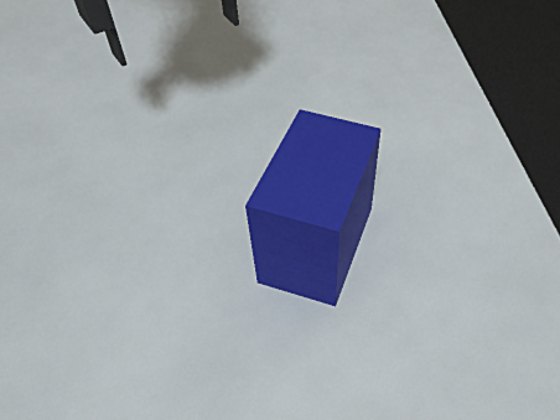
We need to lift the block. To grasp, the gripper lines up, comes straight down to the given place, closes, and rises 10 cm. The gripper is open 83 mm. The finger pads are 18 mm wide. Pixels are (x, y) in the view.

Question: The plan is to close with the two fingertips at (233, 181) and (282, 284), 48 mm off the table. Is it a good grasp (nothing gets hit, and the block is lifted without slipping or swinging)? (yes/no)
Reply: no
